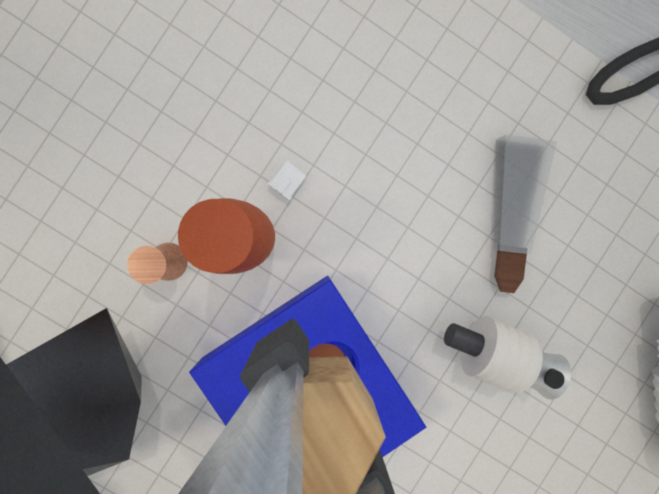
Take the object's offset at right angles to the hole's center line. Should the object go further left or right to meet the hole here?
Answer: right
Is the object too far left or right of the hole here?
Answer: left
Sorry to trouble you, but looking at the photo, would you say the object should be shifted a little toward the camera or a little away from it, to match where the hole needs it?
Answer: away
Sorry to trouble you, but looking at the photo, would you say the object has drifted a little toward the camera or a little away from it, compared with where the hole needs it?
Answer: toward
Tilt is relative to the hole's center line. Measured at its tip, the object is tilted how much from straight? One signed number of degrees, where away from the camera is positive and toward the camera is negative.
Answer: +5°
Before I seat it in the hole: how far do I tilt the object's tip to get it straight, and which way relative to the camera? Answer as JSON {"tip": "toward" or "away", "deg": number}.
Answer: {"tip": "toward", "deg": 5}
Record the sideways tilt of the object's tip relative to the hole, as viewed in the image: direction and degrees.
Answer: Right, 2°
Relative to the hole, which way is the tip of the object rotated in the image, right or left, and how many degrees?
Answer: Right, 2 degrees
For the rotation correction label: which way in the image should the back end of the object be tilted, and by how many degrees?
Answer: Right, 2°
